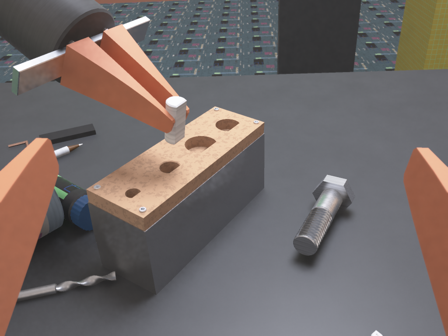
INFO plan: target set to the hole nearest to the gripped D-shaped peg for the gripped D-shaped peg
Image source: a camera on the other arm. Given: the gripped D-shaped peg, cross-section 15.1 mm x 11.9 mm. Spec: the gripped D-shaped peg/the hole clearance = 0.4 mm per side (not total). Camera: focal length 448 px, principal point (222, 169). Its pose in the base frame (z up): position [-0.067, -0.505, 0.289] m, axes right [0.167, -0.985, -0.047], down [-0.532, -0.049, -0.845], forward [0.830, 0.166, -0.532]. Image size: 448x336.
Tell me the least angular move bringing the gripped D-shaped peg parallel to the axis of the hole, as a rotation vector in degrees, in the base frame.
[-6, 3, 0]
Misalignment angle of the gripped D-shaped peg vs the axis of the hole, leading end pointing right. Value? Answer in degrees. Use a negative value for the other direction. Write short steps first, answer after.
Leading end at (174, 139)
30 mm back along its center line: (176, 104)
If it were straight, that would be at (172, 102)
The difference has a component of 3.5 px right
At about 1.44 px/mm, that's 3.5 / 1.44 = 2.4 mm
Its back end leans asin(2.4 / 30) = 5° that way, so its leading end points left
Answer: -5
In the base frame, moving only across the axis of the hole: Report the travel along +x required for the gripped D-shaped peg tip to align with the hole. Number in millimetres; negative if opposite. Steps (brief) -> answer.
Move right ≈ -5.0 mm, along [0.29, -0.96, -0.06]
Move to the far side ≈ -0.1 mm, along [0.96, 0.28, 0.05]
x: -5.0 × 0.29 + -0.1 × 0.96 = -1.5 mm
Answer: -1.5
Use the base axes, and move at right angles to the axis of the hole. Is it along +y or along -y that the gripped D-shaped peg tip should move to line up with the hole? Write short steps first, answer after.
Move right ≈ -5.0 mm, along [0.29, -0.96, -0.06]
Move to the far side ≈ -0.1 mm, along [0.96, 0.28, 0.05]
y: -5.0 × -0.96 + -0.1 × 0.28 = 4.8 mm
Answer: +y
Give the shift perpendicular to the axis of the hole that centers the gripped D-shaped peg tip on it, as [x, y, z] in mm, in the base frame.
[-1.5, 4.8, 0.3]
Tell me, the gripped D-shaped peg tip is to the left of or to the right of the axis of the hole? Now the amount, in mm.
right, 5.0 mm
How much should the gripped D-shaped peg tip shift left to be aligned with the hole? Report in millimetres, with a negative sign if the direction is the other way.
+5.0
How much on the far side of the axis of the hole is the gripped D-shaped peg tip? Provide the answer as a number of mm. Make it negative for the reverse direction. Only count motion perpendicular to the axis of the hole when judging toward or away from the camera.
+0.1
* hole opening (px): (169, 166)
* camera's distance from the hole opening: 34.6 cm
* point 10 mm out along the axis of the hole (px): (169, 155)
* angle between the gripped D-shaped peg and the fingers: 72 degrees
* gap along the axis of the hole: 23.9 mm
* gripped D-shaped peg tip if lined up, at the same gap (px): (168, 140)
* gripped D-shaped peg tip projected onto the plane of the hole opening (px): (176, 166)
